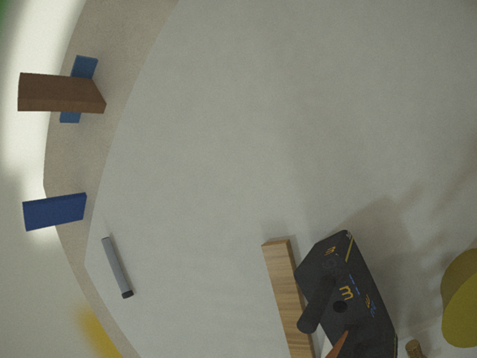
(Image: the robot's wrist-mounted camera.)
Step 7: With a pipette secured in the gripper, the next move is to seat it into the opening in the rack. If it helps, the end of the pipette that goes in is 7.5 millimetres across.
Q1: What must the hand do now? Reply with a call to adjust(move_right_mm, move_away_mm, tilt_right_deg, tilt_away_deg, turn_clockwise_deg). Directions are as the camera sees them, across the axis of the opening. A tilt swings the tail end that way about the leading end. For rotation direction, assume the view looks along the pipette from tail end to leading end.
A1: adjust(-7.4, 4.1, 10, -1, 0)
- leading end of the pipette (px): (346, 331)
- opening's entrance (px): (340, 306)
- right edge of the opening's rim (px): (347, 308)
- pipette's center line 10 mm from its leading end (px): (338, 344)
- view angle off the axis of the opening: 37°
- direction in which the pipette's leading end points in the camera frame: [0.69, -0.10, 0.72]
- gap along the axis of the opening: 24.3 mm
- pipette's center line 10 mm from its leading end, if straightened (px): (342, 345)
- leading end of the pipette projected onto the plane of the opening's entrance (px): (354, 303)
